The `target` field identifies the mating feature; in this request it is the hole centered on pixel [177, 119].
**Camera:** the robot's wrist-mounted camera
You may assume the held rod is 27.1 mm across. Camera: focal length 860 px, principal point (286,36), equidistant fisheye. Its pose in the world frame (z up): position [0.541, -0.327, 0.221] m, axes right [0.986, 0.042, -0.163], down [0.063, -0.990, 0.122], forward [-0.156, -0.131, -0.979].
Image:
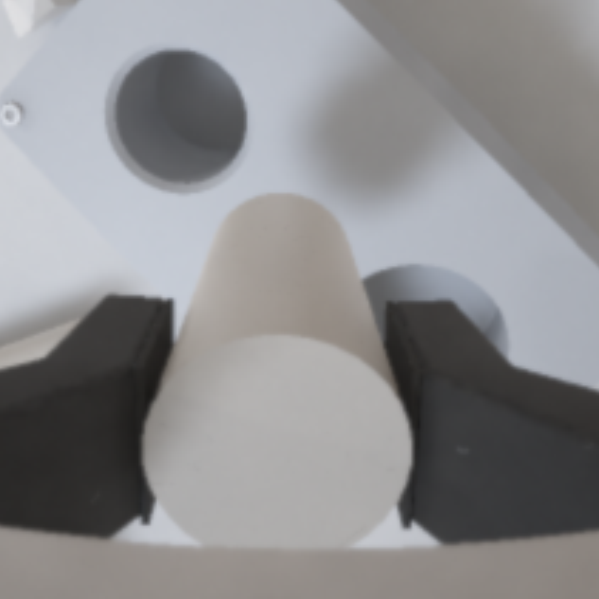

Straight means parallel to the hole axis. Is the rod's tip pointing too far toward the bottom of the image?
Yes
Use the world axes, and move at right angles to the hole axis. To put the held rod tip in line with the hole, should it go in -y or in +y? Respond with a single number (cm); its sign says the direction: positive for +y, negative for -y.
+1.98
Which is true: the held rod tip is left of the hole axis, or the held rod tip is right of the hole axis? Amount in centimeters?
right, 2.74 cm
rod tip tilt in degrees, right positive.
-9.5
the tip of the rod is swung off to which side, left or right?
left
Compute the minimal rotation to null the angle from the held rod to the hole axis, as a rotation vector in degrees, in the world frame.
[8, -9, 0]
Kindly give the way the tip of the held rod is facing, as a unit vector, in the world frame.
[-0.16, -0.14, -0.98]
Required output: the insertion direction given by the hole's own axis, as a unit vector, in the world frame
[0.00, 0.00, -1.00]
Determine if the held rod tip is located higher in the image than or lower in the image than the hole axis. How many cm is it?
lower, 2.10 cm
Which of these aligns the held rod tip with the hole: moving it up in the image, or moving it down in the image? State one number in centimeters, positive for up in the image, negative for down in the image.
+2.10
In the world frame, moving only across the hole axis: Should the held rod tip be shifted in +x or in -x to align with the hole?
-x
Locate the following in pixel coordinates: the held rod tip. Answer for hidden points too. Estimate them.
(280,261)
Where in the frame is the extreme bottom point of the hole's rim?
(179,186)
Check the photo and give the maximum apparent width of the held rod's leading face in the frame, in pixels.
142 px
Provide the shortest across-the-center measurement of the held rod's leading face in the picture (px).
135 px
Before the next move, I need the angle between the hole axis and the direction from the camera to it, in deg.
20.9°
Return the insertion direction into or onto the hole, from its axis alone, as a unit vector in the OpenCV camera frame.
[0.16, -0.12, 0.98]
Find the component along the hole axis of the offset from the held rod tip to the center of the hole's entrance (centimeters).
2.62 cm
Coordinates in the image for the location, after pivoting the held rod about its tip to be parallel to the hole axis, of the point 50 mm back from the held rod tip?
(218,394)
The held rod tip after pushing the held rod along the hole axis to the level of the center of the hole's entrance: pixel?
(300,217)
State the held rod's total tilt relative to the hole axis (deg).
12.1°
